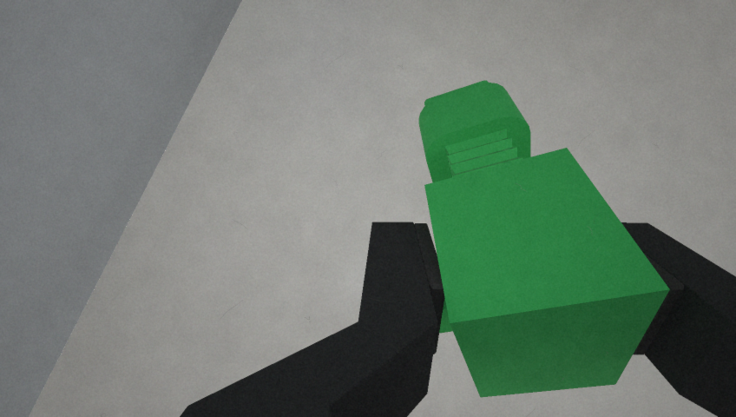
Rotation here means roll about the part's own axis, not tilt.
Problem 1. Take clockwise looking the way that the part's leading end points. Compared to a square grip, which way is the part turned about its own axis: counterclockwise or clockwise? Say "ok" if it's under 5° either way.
counterclockwise

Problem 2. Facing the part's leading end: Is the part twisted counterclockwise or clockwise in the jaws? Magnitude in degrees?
20° clockwise

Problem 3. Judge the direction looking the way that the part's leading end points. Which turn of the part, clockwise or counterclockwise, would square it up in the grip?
clockwise
